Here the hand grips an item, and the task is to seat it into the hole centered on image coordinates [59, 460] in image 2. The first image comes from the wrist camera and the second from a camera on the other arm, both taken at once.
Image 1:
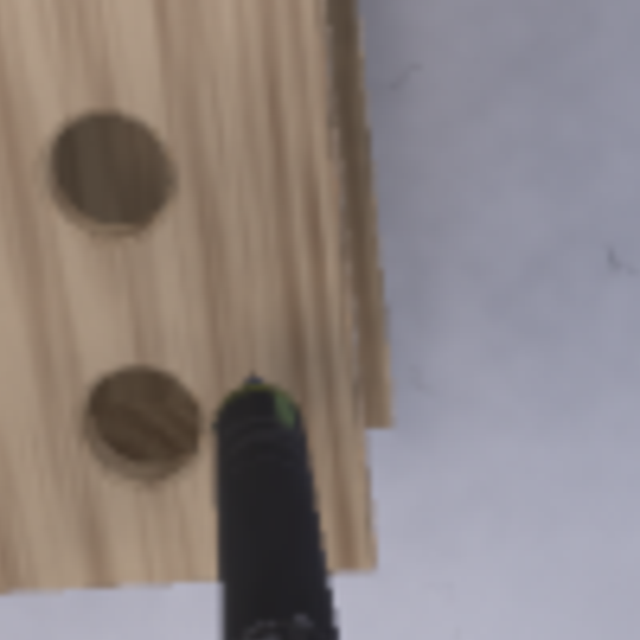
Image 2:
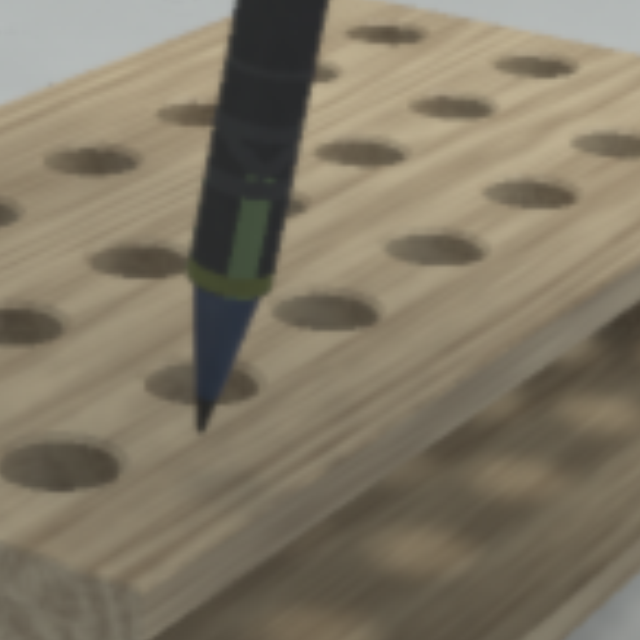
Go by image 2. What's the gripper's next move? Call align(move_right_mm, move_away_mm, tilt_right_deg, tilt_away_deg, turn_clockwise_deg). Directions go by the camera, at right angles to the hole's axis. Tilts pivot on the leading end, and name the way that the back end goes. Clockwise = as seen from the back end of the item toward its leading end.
align(-13.2, 1.9, -8, 2, 0)
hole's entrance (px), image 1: (141, 428)
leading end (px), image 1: (253, 378)
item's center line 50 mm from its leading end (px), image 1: (272, 564)
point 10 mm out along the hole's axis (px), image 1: (126, 466)
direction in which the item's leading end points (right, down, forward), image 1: [-0.08, -0.37, 0.92]
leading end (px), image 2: (200, 430)
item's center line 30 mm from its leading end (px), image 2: (256, 134)
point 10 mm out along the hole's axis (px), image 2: (60, 364)
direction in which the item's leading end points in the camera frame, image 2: [-0.18, 0.86, 0.47]
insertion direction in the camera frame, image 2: [-0.05, 0.89, 0.45]
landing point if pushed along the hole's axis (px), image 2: (198, 472)
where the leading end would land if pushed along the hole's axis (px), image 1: (257, 362)
